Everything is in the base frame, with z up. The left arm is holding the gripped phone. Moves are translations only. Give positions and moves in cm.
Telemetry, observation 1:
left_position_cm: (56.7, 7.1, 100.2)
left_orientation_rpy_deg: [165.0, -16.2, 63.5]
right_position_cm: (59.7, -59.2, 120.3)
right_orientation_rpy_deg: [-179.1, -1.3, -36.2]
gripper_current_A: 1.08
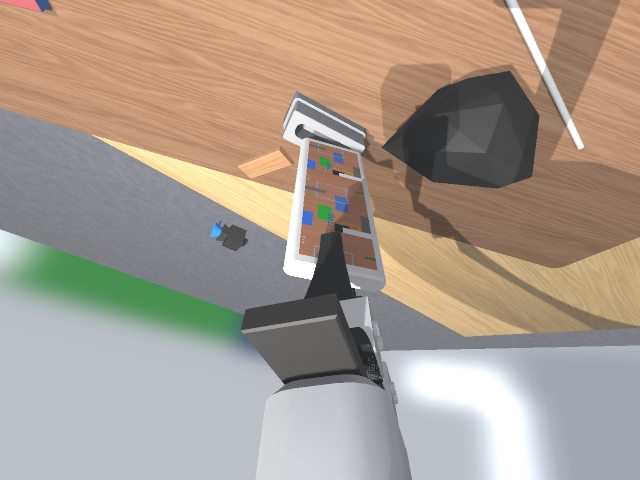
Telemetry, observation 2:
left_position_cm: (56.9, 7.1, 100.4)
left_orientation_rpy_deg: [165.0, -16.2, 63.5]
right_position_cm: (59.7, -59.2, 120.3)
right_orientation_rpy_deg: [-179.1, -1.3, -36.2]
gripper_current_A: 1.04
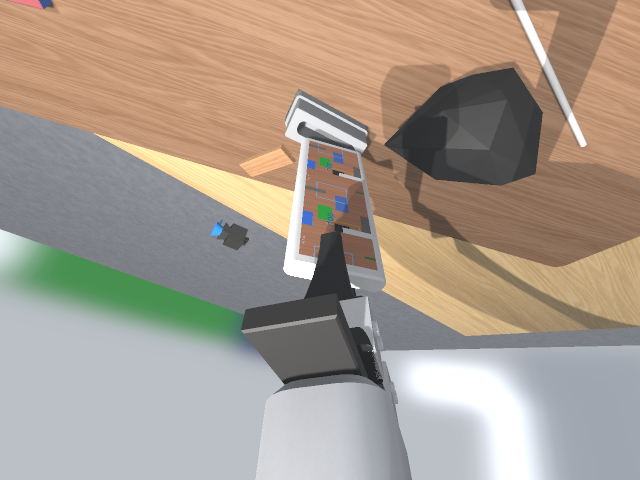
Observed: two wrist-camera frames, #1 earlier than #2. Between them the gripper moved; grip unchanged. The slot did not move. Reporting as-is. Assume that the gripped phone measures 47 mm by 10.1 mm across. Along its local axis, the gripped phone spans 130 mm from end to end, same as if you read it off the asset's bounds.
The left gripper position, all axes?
(56.9, 7.1, 100.4)
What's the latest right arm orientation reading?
[-179.1, -1.3, -36.2]
